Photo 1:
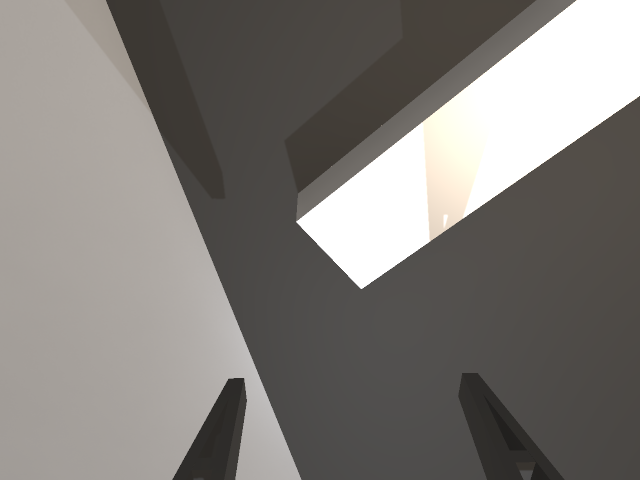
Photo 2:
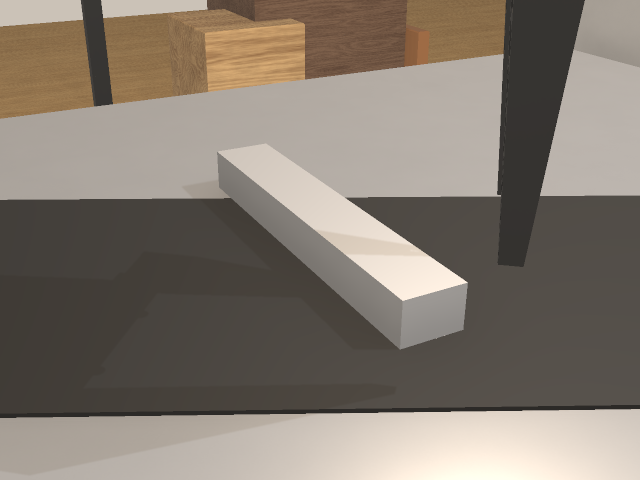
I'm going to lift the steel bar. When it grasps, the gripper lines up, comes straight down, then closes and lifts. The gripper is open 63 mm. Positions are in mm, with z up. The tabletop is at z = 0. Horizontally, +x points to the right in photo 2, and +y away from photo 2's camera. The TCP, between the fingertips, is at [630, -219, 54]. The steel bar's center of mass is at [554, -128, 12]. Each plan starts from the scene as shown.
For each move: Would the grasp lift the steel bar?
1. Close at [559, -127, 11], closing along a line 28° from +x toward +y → Yes
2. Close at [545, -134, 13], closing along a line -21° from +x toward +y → No
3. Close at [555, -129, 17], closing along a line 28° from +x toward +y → Yes
